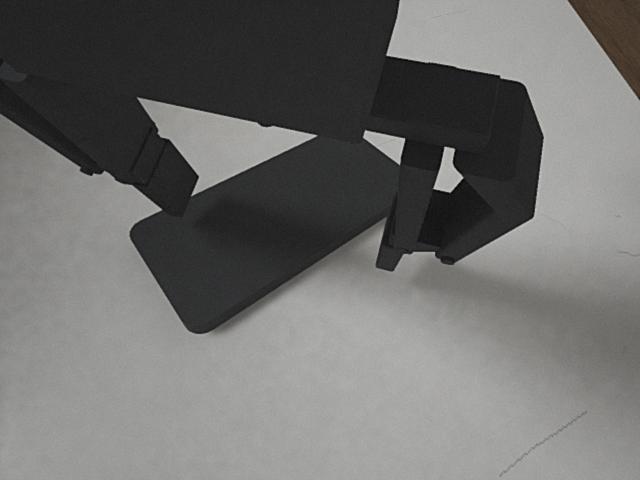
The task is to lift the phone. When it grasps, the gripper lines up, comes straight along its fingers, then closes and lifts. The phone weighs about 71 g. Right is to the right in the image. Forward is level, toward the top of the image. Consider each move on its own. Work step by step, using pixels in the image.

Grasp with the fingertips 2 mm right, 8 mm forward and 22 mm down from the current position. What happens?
Open fingertips: (208, 214) and (376, 256)
Their height above the table: 1 mm
Way in: a finger hits the phone at (179, 221).
Answer: A finger hits the phone on the way in.

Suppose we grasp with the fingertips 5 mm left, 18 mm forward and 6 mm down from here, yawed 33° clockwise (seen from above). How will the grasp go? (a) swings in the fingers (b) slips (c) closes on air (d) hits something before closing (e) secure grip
Open fingertips: (225, 151) and (335, 257)
Their height above the table: 17 mm
Way in: clear.
Between the pads: nothing. They close 5 mm short of it.
Answer: c

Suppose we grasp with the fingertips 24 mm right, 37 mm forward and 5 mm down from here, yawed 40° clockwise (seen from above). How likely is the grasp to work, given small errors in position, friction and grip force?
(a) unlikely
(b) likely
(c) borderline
Open fingertips: (287, 128) and (387, 231)
Their height above the table: 17 mm
Way in: clear.
Between the pads: nothing. They close 5 mm short of it.
Answer: a

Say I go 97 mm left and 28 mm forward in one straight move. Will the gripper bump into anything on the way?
Path of the gripper's tip: (282, 219) to (94, 172)
Height above the table: 23 mm to 23 mm
Nothing is in the way.
Answer: No.

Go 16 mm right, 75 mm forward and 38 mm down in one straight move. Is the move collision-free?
Path of the gripper's tip: (282, 219) to (315, 170)
Height above the table: 23 mm to -16 mm
After 24 mm, a finger hits the phone at (192, 197).
Answer: No

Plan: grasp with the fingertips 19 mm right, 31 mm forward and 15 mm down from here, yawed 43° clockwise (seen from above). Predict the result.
Open fingertips: (283, 146) and (371, 255)
Their height above the table: 7 mm
Way in: clear.
The fingers overlap it by 5 mm from their tips.
Width at the pads: 71 mm
Once gripped, the pads press on it about 10° from head-on.
Weight: about 71 g
Center of mass: (284, 209)
The pads can hold that.
Answer: It's held firmly, and lifts cleanly.
